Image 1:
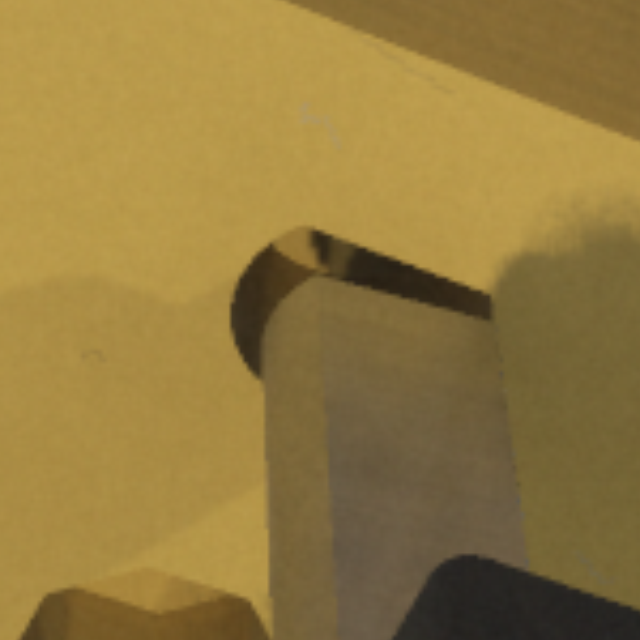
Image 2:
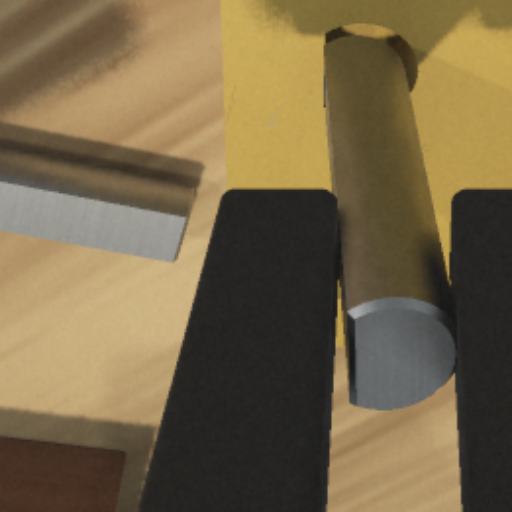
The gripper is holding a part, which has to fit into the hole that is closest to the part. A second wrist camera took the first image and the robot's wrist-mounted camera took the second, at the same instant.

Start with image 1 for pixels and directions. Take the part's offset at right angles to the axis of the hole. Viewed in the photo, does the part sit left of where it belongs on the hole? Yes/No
No
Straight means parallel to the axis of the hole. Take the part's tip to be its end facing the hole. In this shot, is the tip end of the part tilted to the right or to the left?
It's tilted to the left.
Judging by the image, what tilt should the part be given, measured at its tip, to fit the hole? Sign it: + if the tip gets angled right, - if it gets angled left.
3.0°
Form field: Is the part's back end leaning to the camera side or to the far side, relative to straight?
The back end leans 5.8° to the far side.
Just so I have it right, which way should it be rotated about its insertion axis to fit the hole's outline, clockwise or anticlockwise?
Clockwise
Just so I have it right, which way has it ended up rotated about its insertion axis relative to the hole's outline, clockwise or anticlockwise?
Anticlockwise
